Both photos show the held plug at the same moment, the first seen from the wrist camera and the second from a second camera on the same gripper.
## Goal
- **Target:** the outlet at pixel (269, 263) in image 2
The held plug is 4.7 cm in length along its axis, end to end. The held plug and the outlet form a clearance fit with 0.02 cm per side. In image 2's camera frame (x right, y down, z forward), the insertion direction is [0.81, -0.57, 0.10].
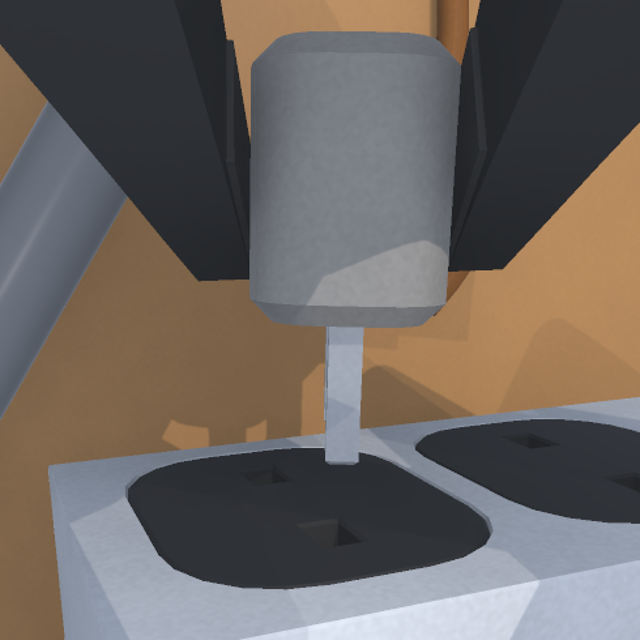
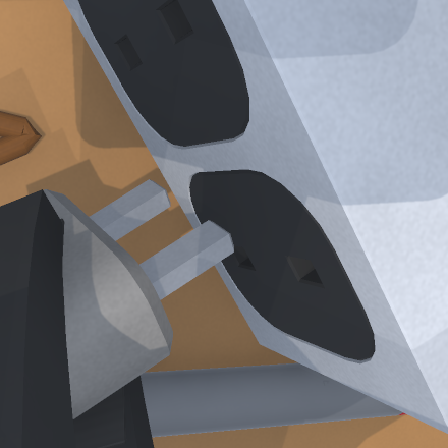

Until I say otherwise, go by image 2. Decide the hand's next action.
Swing the held plug's rear end 2 degrees down in the image, pivoting on its tip. Turn it 22 degrees counterclockwise, as seen from its rear end. Move the held plug 16 mm down in the image and 10 mm toward the camera. Then slide it straight in.
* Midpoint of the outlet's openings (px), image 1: [294, 500]
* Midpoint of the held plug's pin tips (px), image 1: [338, 437]
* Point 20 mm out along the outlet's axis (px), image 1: [291, 332]
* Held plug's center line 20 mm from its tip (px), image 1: [343, 290]
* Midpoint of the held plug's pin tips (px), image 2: [190, 211]
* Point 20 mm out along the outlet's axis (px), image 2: [176, 330]
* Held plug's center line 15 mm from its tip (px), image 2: [123, 253]
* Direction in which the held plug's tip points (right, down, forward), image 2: [0.83, -0.54, 0.12]
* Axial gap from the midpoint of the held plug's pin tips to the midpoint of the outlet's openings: 3 mm
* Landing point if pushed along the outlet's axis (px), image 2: [203, 202]
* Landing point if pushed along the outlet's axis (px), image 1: [338, 458]
